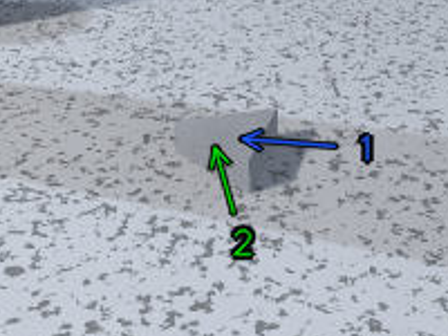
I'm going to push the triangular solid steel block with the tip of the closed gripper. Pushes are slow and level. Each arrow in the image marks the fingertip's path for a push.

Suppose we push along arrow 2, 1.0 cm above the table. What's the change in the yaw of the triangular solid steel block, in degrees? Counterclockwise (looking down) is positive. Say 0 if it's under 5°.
0
